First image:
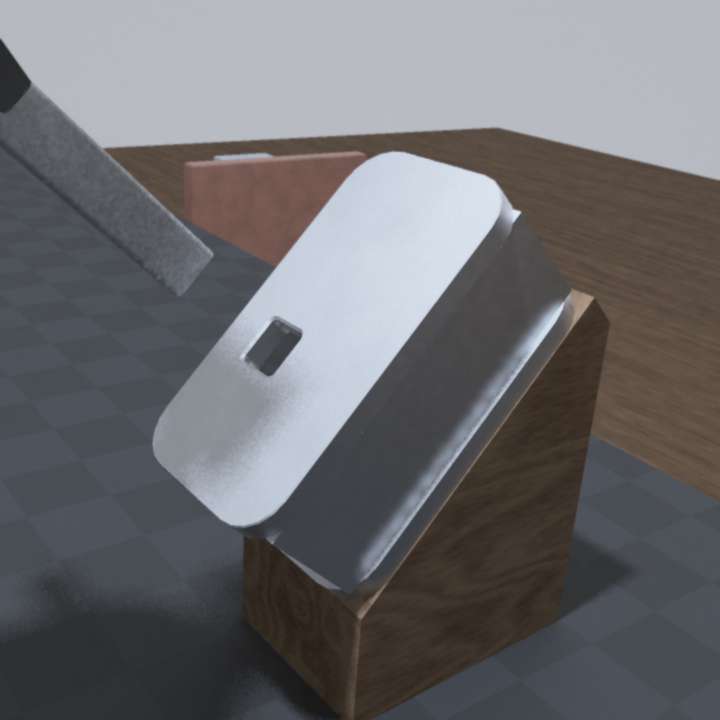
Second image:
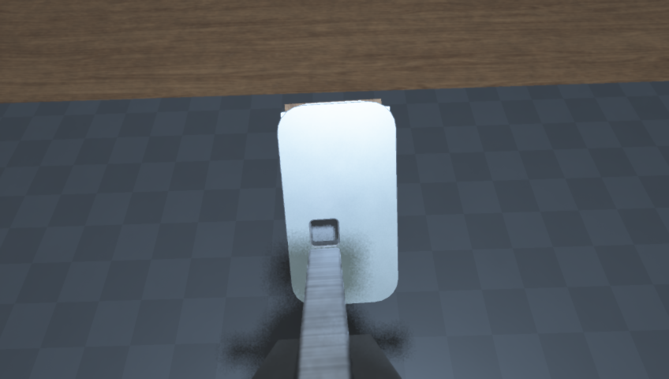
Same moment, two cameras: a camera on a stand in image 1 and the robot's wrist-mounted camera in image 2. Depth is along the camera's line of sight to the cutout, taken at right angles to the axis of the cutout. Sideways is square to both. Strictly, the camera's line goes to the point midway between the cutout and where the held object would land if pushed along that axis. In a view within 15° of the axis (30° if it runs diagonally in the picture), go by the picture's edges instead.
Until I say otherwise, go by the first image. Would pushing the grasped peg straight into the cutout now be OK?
Yes. It's lined up and straight, so guide it straight in.
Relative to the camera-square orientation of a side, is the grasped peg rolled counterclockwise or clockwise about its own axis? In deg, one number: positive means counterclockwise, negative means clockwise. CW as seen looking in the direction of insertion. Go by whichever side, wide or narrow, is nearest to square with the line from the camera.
7
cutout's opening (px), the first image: (271, 346)
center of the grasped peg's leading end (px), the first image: (183, 268)
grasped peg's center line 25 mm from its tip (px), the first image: (116, 207)
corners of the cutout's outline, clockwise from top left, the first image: (273, 316), (303, 333), (269, 377), (240, 358)
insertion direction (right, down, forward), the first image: [0.52, 0.51, 0.69]
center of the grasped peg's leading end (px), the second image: (325, 263)
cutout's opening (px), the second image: (324, 233)
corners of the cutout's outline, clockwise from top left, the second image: (310, 221), (337, 219), (339, 245), (311, 246)
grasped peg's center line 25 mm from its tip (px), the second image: (325, 290)
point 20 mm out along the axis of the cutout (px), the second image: (324, 247)
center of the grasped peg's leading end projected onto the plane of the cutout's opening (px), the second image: (325, 233)
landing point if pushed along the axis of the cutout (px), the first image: (271, 346)
